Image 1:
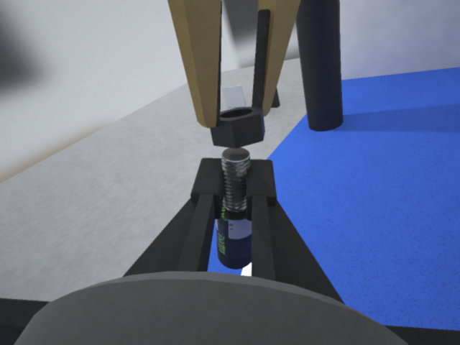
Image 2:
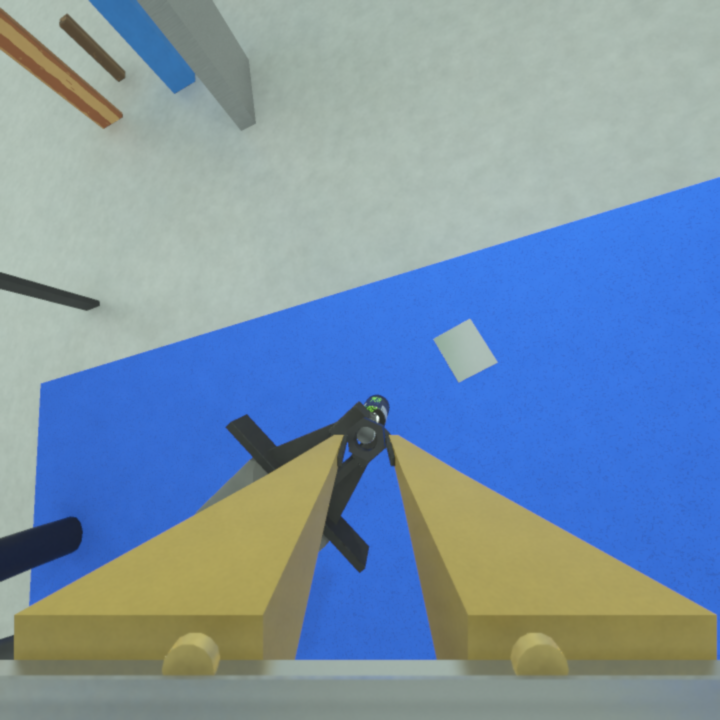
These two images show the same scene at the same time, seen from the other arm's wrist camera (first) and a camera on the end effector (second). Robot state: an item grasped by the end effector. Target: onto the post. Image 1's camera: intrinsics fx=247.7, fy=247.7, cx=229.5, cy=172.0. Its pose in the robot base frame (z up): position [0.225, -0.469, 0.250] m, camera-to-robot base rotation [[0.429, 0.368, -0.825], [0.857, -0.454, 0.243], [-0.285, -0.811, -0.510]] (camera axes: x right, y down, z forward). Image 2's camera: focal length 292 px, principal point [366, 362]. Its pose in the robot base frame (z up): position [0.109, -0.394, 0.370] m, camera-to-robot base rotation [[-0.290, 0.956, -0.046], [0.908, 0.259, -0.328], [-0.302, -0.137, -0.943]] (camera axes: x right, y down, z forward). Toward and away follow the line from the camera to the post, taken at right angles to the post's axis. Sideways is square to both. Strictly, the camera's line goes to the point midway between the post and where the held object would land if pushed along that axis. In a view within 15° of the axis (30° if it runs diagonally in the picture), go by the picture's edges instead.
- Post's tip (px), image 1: [235, 153]
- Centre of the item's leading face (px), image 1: [240, 138]
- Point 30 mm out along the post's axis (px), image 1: [235, 76]
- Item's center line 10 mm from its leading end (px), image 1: [236, 113]
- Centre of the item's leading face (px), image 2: [368, 437]
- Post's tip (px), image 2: [364, 434]
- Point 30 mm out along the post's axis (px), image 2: [355, 455]
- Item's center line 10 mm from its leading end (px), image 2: [365, 439]
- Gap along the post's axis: 5.6 mm
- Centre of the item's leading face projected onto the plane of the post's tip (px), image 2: [369, 433]
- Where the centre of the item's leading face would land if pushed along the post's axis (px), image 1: [239, 151]

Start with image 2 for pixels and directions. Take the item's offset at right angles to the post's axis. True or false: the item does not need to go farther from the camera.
False

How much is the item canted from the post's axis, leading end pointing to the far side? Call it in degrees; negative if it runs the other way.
+12.7

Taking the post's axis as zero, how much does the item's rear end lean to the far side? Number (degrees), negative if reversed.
-12.7

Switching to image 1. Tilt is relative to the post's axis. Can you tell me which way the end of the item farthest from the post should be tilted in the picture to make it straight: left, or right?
Right

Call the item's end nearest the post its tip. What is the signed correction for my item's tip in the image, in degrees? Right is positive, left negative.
-9.0°
